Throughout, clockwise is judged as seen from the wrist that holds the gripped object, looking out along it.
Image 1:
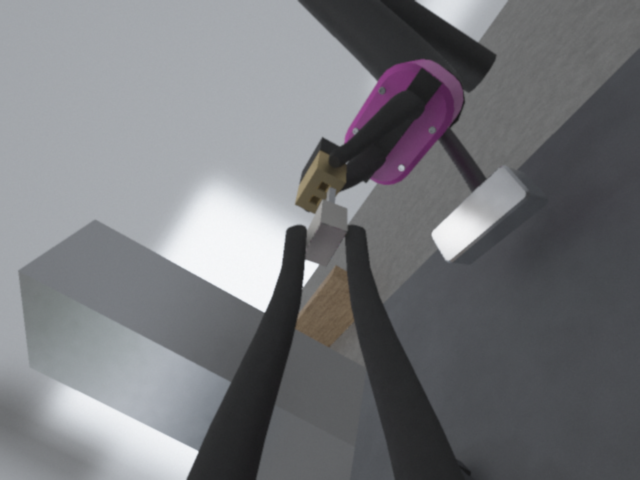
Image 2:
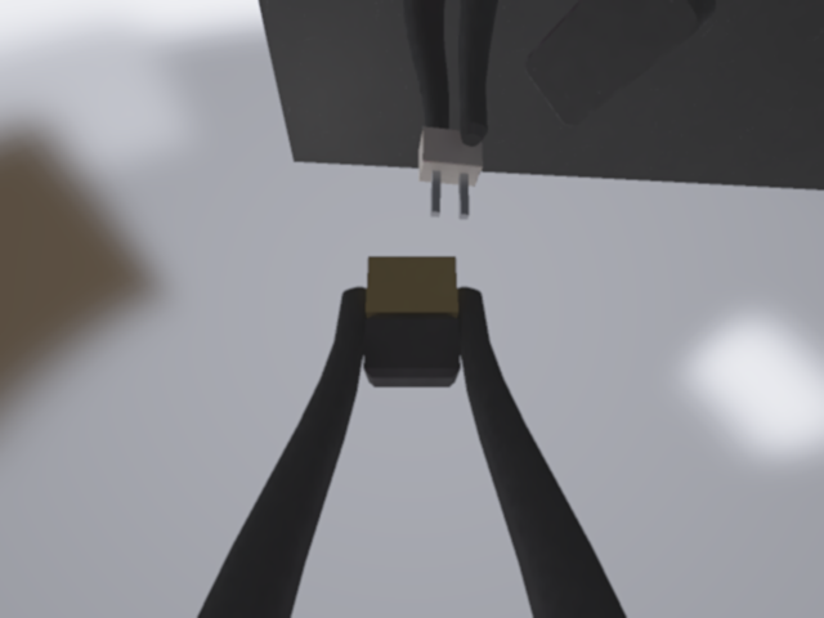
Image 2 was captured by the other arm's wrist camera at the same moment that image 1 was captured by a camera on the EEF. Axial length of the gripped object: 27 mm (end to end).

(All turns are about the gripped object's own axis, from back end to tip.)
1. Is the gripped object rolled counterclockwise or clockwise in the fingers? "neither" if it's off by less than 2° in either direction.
clockwise
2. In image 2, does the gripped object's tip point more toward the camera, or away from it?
toward
